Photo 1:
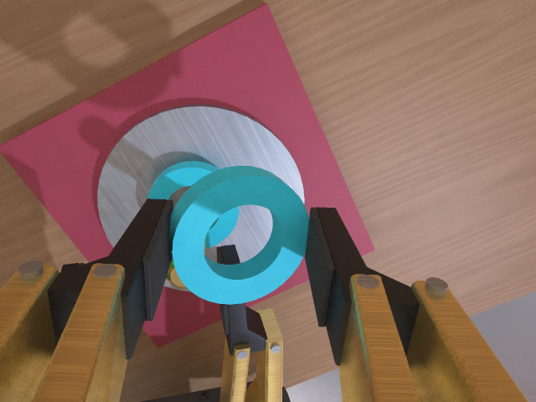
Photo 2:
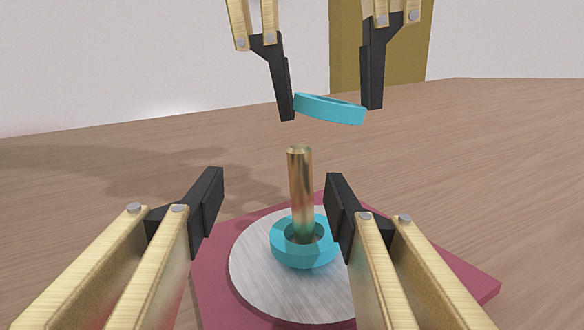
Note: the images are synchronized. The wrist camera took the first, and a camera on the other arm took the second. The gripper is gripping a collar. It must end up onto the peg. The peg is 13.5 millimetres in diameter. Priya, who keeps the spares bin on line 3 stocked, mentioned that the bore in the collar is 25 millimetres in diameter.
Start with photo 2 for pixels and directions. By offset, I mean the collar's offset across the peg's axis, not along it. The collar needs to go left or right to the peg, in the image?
Left
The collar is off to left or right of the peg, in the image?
Right
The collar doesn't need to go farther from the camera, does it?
No, it doesn't.
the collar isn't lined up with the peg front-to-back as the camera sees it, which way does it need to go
forward, toward the camera
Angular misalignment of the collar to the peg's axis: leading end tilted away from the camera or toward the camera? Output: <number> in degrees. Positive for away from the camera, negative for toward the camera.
-2
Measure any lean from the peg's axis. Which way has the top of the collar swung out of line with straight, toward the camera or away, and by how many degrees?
Away from the camera, 2°
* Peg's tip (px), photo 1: (183, 276)
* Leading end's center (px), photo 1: (235, 230)
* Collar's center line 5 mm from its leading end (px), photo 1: (240, 237)
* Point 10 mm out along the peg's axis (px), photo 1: (181, 293)
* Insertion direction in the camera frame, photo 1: [-0.09, -0.42, 0.90]
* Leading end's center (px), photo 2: (326, 115)
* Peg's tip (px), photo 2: (298, 146)
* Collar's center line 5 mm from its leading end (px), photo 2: (328, 107)
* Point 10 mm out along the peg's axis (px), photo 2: (297, 127)
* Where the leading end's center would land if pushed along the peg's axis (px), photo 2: (326, 132)
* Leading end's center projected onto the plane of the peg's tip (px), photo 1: (234, 215)
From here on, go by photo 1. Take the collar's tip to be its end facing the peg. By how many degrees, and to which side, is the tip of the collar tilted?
15° to the left
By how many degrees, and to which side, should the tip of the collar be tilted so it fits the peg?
15° to the right
